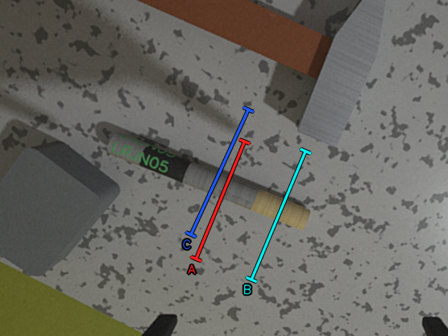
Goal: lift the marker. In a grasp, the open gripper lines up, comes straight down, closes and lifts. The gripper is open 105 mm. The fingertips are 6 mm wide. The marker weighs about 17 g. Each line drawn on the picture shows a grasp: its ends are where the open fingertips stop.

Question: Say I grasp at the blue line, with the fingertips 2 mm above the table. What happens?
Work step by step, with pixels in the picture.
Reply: Open fingertips: (190, 234) and (248, 109)
Way in: clear.
The fingers overlap it by 14 mm from their tips.
Width at the pads: 15 mm
Once gripped, the pads press on it head-on.
Weight: about 17 g
Center of mass: (215, 183), 1 mm horizontally from the middle of where it's gripped
The pads can hold that.
Answer: It's held firmly, and lifts cleanly.
